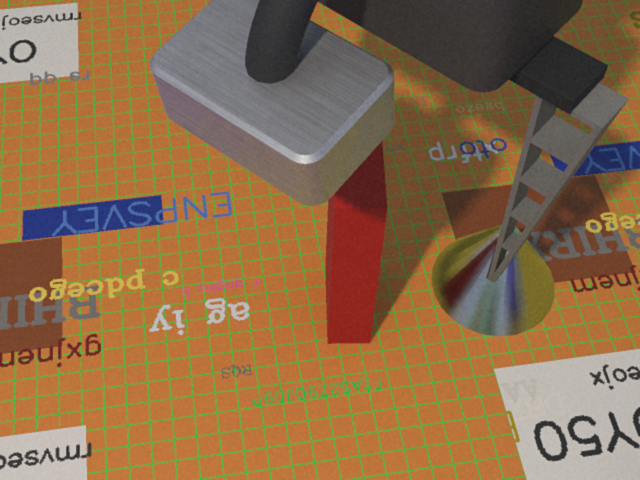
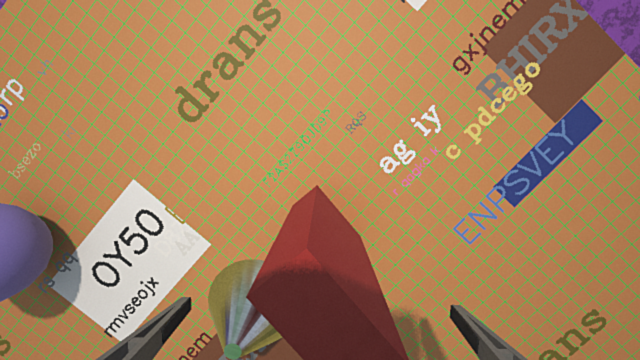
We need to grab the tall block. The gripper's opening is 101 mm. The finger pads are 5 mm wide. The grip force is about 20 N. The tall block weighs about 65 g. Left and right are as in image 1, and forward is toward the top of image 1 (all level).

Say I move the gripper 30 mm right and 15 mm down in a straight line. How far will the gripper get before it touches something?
All the way
